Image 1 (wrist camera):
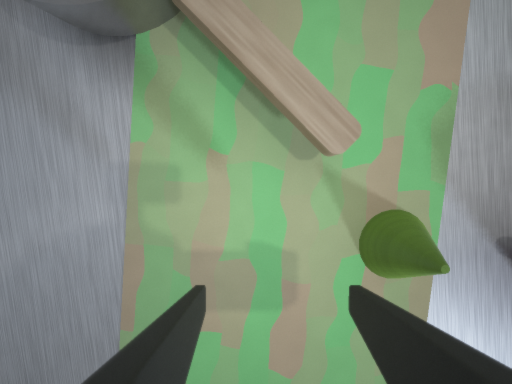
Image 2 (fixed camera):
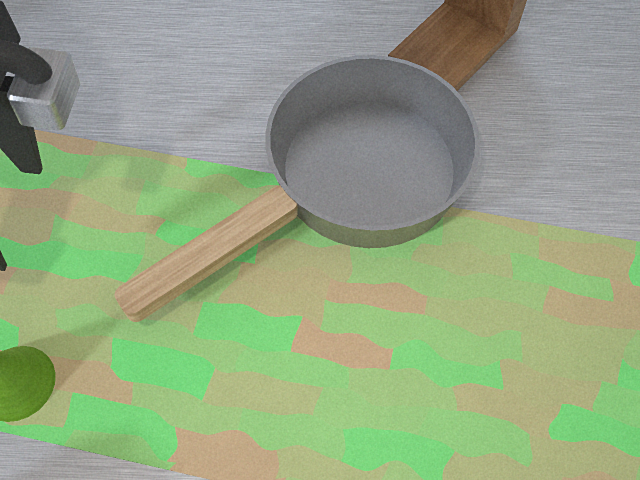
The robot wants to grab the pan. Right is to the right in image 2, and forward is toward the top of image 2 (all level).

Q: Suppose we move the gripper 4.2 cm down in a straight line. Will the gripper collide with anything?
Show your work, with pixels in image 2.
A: Path of the gripper's tip: (14, 217) to (36, 248)
Height above the table: 5.9 cm to 1.7 cm
Nothing is in the way.
Answer: No
